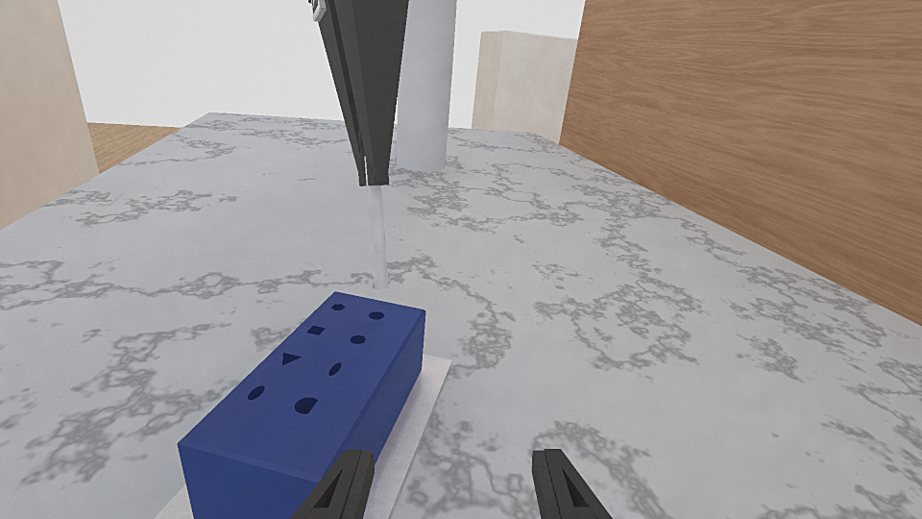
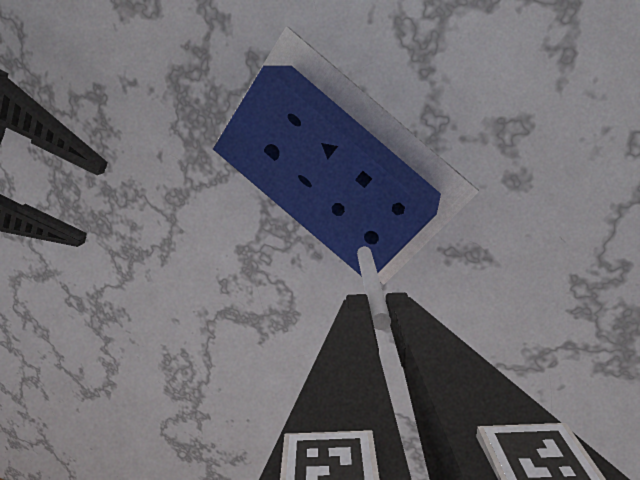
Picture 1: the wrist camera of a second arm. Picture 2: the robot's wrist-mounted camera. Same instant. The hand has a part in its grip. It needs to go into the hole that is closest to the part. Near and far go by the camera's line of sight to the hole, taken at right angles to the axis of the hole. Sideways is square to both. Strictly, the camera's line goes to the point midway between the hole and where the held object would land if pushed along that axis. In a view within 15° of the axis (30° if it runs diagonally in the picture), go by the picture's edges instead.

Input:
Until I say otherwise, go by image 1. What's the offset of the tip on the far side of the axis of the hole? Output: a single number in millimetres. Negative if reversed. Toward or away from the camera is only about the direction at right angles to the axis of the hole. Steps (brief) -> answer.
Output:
Image 1: tip at (381, 287), hole at (376, 315)
Image 2: tip at (364, 253), hole at (371, 237)
Let g be the gap along the axis, d the offset away from image 1's camera, and s the offset to the right in image 1
s ≈ 2.1 mm
In image 1 it looks 13.2 mm out along the axis: 0.85 g + 0.53 d = 13.2
In image 2 it looks 0.6 mm across the axis (right is positive): 0.99 d + 0.15 s = 0.6
Solving: g = 15.3 mm, d = 0.3 mm
Final answer: 0.3

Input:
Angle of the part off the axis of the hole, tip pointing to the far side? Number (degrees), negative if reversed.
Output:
-16

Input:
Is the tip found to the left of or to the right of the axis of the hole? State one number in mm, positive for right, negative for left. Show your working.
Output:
Tip at (381, 287), hole at (376, 315)
Gap along the axis ≈ 15.4 mm
Pushed straight in, it lands at (380, 314)
Its miss has a component of 4.2 px right
Scale that way ≈ 2.06 px/mm
Offset = 4.2 / 2.06 = 2.0 mm
Final answer: 2.0

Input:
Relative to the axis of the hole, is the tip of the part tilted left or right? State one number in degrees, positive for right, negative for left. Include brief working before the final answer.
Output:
Tip at (381, 287)
30 mm back along its center line: (376, 225)
If it were straight, that would be at (383, 229)
The difference has a component of 6.4 px left
At about 2.2 px/mm, that's 6.4 / 2.2 = 2.9 mm
Its back end leans asin(2.9 / 30) = 6° that way, so its tip points right
Final answer: 6
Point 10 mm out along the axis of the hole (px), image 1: (377, 297)
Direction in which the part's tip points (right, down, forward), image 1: [0.05, 0.99, 0.17]
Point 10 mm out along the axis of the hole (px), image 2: (367, 245)
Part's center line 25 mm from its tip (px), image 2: (369, 275)
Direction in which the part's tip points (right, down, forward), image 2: [0.00, -0.35, 0.94]
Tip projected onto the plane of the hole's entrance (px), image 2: (370, 241)

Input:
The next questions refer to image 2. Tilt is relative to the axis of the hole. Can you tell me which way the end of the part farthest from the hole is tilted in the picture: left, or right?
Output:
Right

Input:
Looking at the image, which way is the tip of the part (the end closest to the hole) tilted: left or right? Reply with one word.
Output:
left
